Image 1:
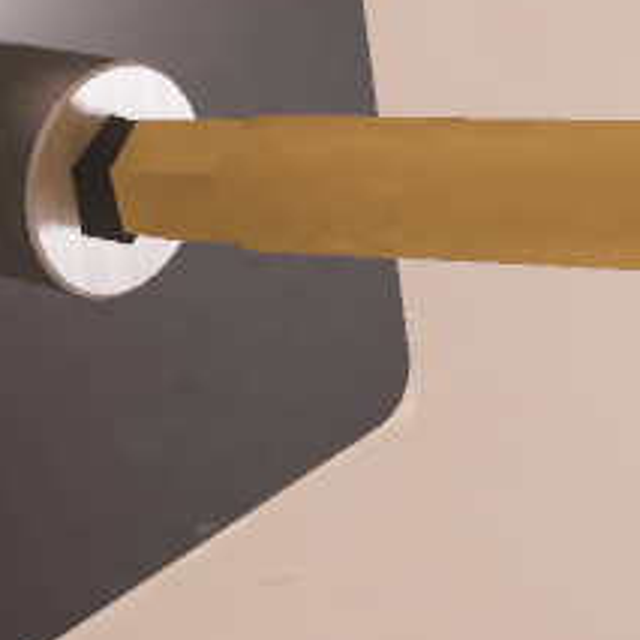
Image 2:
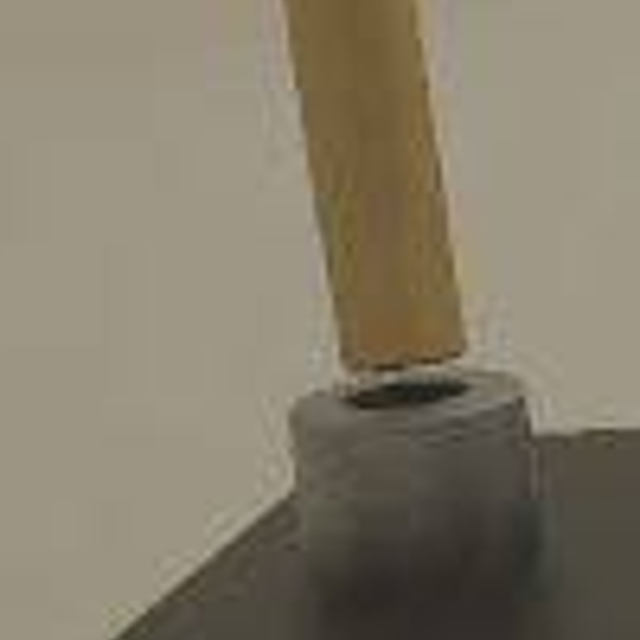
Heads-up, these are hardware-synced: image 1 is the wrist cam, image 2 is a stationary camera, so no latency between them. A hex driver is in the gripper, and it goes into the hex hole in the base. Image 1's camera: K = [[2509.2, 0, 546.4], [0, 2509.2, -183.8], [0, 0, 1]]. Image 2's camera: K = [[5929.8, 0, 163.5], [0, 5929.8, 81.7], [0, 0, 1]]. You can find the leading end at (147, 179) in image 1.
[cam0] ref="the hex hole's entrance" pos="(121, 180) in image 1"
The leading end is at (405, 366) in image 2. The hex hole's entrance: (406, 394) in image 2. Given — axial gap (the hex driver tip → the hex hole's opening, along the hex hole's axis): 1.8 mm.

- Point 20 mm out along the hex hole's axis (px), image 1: (333, 221)
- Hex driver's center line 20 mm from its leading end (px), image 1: (380, 186)
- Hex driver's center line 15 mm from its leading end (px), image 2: (372, 153)
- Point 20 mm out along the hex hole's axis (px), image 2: (373, 112)
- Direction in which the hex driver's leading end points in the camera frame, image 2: [0.15, 0.99, 0.01]
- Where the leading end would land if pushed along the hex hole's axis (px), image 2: (408, 392)
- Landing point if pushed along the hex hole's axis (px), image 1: (129, 175)

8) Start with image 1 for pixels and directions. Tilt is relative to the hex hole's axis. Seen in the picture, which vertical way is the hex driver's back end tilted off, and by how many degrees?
Up, 7°

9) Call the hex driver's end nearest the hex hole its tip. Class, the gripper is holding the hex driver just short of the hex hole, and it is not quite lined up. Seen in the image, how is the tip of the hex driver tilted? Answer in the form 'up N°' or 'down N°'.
down 7°

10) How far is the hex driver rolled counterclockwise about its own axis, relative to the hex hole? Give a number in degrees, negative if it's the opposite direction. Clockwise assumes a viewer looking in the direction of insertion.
+2

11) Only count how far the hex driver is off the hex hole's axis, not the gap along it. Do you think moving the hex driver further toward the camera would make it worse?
No

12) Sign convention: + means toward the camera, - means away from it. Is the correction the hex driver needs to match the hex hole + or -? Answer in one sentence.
The correction is +.

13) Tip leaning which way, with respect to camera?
Toward the camera.
